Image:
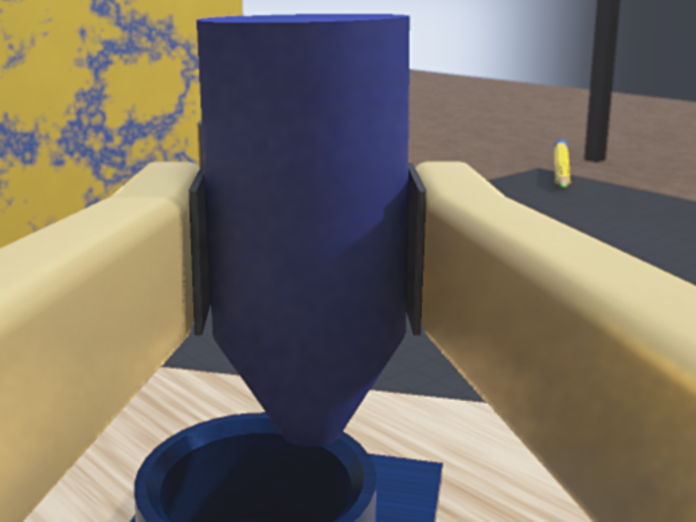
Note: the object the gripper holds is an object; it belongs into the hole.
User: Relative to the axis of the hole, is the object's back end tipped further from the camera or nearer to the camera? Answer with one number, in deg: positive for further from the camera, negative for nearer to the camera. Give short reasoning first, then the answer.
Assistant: If it were straight, the object would be seen about 59° from end-on
It's seen about 60° from end-on
Its back end leans 60 - 59 = 1° further from the camera, so its leading end points nearer to the camera
So: 1
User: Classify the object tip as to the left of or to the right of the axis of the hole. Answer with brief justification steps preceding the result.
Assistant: Leading end at (311, 430), hole at (256, 474)
Gap along the axis ≈ 6.2 mm
Pushed straight in, it lands at (311, 463)
Its miss has a component of 55.8 px to the right
Scale that way ≈ 6.02 px/mm
Offset = 55.8 / 6.02 = 9.3 mm
So: right
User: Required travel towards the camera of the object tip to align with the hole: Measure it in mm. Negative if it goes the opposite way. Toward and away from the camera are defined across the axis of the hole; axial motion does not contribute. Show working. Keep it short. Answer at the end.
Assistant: Leading end at (311, 430), hole at (256, 474)
Gap along the axis ≈ 6.2 mm
Pushed straight in, it lands at (311, 463)
Its miss has a component of 9.3 px further from the camera
Scale that way ≈ 3.51 px/mm
Offset = 9.3 / 3.51 = 2.6 mm
So: 2.6
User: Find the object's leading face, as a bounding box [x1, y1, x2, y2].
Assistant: [280, 414, 342, 446]
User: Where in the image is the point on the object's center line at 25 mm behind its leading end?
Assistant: (308, 288)
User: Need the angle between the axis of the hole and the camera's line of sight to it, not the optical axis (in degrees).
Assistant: 56
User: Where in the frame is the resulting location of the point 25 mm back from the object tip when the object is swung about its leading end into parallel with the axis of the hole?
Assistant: (310, 289)
